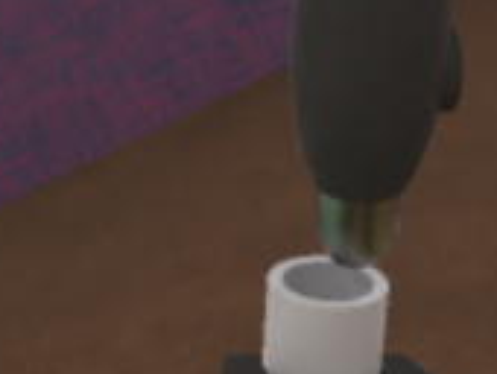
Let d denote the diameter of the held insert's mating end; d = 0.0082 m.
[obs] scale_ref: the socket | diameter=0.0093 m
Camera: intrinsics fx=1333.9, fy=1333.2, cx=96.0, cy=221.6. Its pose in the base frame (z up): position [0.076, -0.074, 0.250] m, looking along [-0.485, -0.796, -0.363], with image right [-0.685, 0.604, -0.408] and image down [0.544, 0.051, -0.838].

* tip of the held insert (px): [354, 255]
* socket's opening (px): [327, 280]
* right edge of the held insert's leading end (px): [380, 257]
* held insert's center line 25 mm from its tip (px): [370, 21]
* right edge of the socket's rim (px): [374, 284]
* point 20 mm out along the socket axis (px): [342, 92]
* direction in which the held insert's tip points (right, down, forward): [0.04, 0.87, 0.48]
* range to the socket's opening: 13.8 cm
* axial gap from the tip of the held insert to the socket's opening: 3 mm
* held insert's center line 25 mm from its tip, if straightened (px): [375, 12]
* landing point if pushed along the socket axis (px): [352, 280]

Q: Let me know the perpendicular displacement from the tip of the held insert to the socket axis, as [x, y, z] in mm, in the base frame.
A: [1.7, -1.5, 1.0]

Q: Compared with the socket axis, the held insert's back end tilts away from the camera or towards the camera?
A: towards

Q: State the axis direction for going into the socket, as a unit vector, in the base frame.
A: [0.31, -0.27, -0.91]

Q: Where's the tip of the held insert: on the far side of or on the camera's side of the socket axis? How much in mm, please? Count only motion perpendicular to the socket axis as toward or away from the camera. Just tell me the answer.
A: far side, 1 mm

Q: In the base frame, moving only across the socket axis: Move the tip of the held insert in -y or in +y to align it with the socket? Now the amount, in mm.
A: -y, 2 mm

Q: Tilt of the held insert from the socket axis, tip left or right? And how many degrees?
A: right, 1 deg

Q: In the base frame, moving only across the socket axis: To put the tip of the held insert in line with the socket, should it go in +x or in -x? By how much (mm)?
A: +x, 2 mm
